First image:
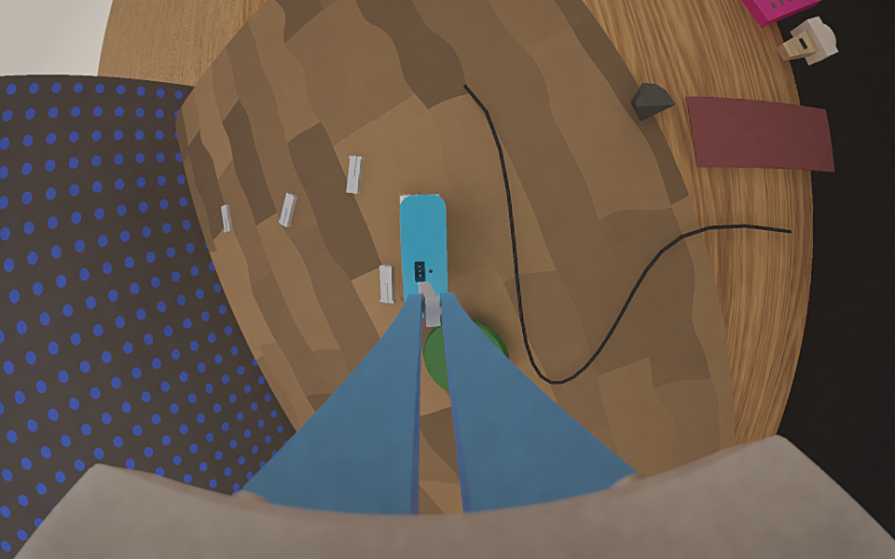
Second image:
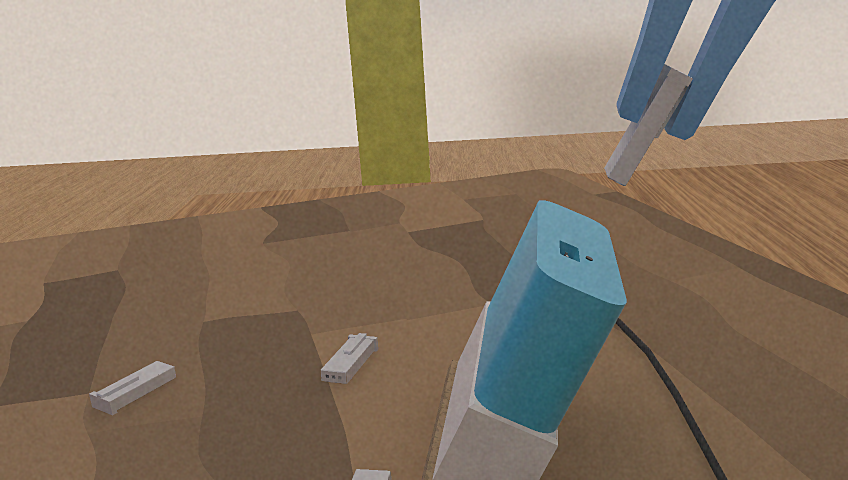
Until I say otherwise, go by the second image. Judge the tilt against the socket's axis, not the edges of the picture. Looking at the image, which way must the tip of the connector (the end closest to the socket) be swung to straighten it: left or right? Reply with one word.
right

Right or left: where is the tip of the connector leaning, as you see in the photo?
left

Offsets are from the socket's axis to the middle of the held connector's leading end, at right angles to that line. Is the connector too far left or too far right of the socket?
right

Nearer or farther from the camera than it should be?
nearer

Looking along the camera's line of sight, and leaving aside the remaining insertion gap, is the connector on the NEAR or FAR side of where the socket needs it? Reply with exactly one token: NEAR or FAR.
NEAR

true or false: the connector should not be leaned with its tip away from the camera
false
